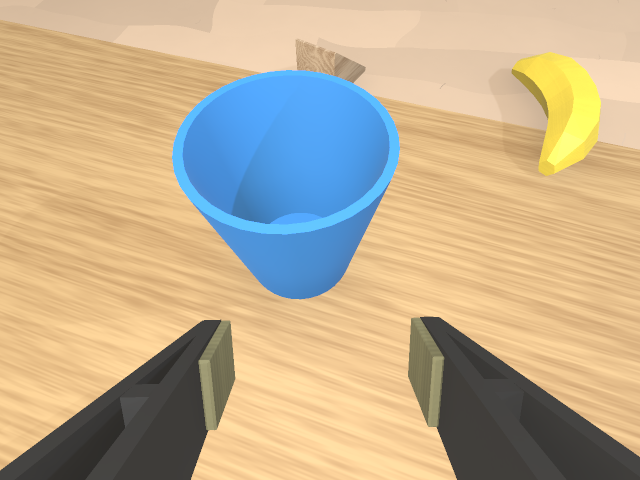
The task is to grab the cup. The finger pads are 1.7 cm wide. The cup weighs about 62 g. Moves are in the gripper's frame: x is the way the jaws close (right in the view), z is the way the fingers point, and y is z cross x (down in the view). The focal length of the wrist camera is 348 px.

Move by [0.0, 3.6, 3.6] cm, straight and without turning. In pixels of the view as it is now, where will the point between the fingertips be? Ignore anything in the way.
[321, 380]

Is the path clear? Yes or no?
Yes

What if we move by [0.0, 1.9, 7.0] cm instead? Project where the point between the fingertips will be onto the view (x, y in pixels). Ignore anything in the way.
[320, 302]

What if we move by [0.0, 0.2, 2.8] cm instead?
[320, 308]

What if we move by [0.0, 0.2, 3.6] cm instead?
[320, 298]

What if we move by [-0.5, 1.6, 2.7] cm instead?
[305, 347]

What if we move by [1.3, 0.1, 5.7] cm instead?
[351, 274]
